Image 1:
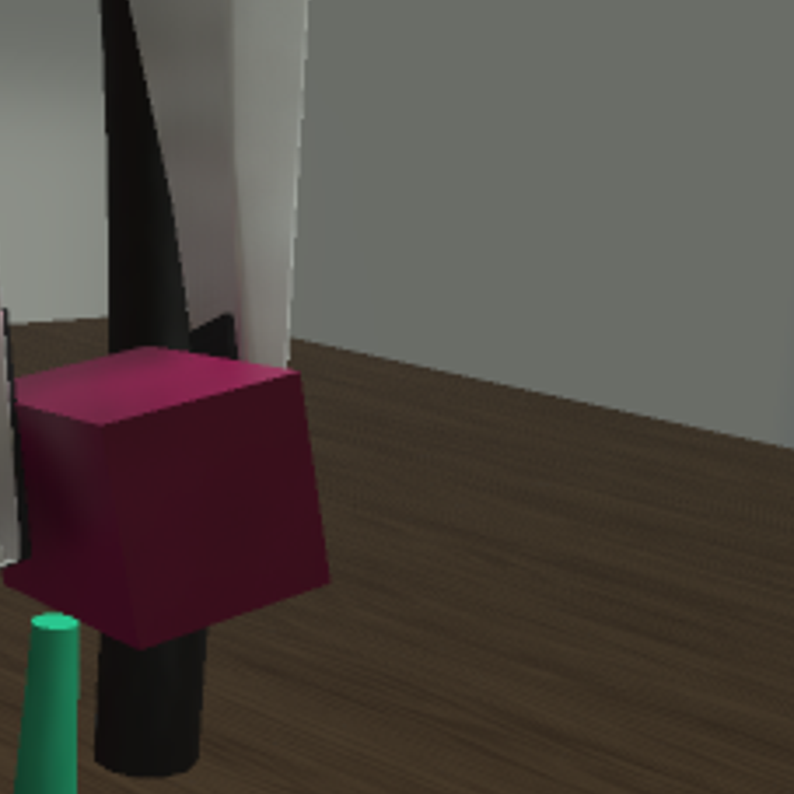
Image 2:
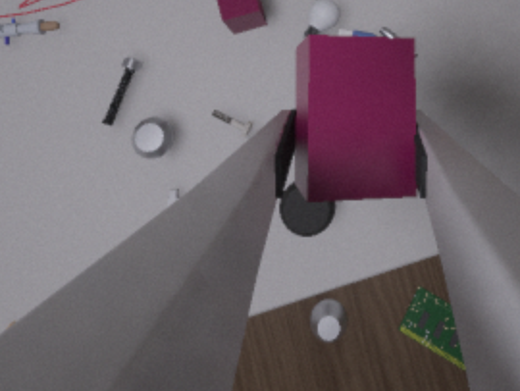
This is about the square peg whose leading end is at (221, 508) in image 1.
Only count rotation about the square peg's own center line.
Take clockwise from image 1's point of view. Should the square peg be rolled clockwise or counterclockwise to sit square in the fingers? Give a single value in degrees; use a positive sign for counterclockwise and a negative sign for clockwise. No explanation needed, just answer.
-13.2

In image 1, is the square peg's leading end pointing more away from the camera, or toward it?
Toward

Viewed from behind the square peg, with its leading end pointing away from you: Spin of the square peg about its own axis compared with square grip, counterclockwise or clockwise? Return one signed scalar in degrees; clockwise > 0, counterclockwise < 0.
13.2
